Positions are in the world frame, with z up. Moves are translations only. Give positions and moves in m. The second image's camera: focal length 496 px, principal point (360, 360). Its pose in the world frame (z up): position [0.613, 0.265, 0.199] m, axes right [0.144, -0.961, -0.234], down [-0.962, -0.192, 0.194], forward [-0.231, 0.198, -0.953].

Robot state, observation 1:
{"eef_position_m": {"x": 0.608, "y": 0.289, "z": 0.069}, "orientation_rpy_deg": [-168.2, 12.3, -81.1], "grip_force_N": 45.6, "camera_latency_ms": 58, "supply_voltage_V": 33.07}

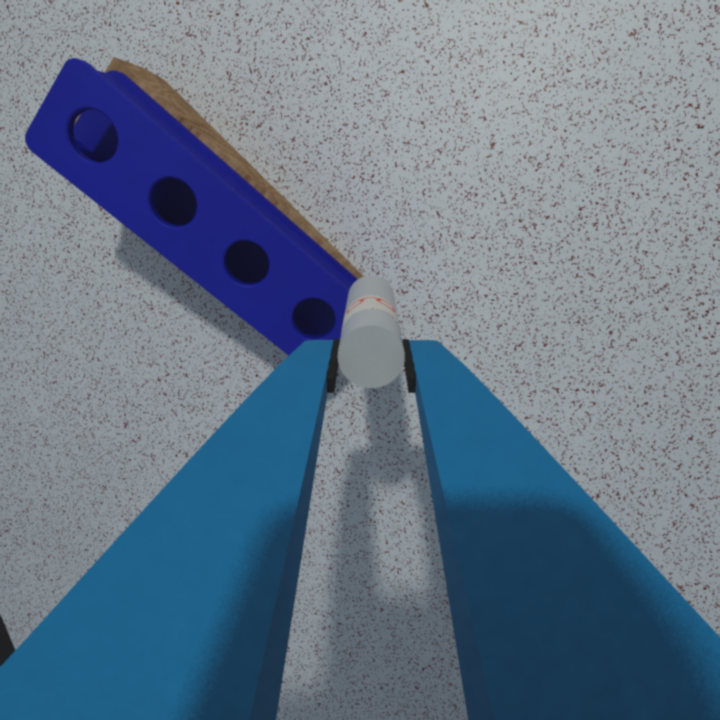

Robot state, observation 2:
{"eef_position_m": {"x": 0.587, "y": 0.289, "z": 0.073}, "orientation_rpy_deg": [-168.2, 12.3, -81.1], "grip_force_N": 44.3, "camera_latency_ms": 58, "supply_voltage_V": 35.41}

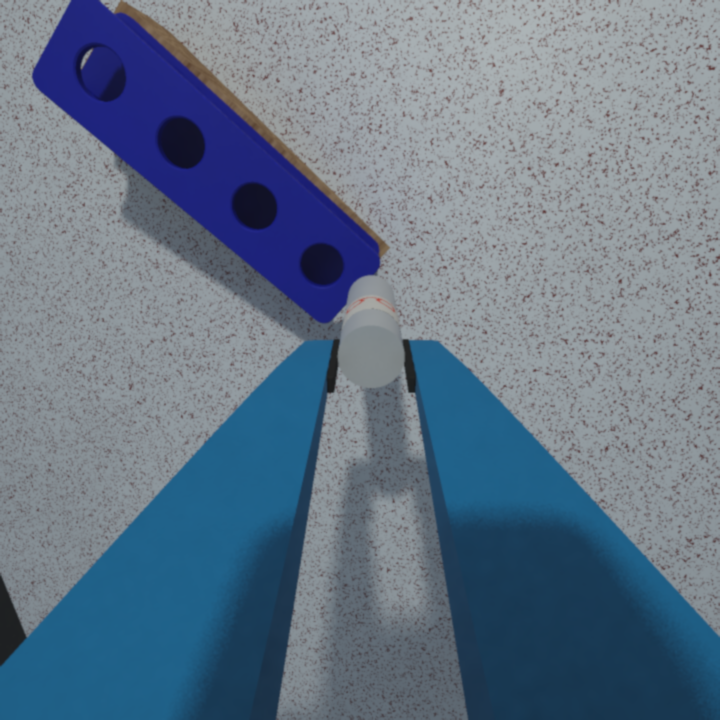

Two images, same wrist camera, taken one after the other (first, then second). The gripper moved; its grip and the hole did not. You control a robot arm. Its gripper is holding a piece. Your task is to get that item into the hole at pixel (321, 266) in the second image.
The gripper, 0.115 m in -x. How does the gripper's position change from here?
{"x": -0.115, "y": 0.000, "z": 0.000}

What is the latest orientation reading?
[-168.2, 12.3, -81.1]
